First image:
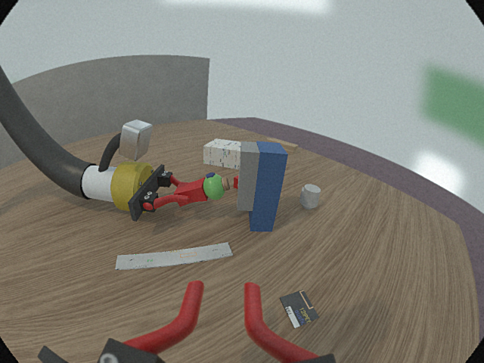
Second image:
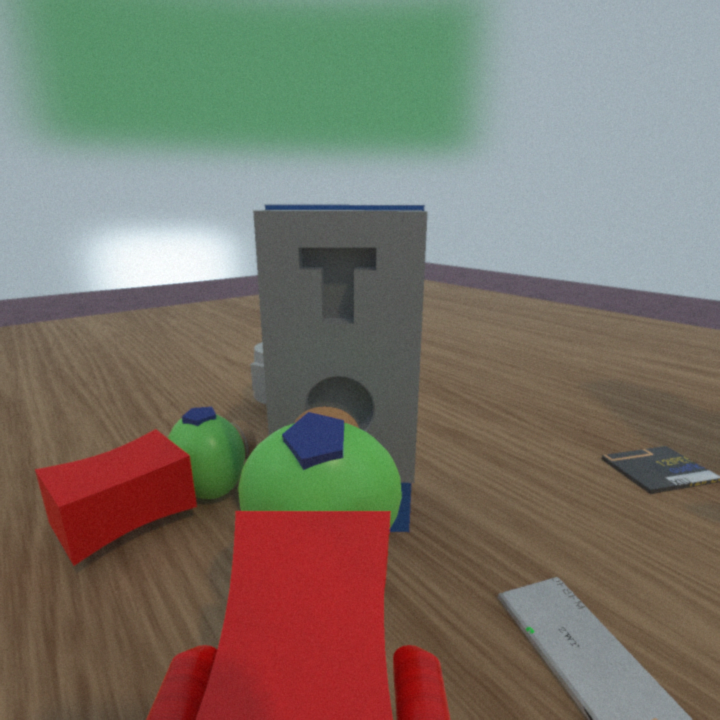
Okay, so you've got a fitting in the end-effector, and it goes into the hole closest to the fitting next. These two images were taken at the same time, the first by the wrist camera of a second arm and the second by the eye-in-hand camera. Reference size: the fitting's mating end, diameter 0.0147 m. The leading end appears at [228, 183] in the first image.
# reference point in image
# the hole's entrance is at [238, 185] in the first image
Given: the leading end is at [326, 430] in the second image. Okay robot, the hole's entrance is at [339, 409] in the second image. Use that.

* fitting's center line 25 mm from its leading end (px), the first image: [207, 188]
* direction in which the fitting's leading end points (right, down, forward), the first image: [0.97, -0.23, -0.08]
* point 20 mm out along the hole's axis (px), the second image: [332, 452]
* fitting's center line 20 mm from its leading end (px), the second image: [319, 508]
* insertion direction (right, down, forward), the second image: [0.02, -0.32, 0.95]
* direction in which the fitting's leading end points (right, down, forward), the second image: [0.00, -0.60, 0.80]
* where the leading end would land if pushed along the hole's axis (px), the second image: [330, 407]
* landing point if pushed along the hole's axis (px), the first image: [238, 184]
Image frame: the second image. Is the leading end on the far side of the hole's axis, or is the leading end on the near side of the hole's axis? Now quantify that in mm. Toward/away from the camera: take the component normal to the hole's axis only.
near side, 0.2 mm
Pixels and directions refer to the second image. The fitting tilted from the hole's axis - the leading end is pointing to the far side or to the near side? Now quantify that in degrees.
near side, 18°
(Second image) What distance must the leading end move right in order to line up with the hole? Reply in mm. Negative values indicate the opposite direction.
+2.2
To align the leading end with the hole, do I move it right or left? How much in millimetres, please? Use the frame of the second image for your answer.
right, 2.2 mm
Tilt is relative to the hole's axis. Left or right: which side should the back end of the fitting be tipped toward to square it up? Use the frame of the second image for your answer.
Left
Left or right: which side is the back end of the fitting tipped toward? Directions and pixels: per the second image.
Right
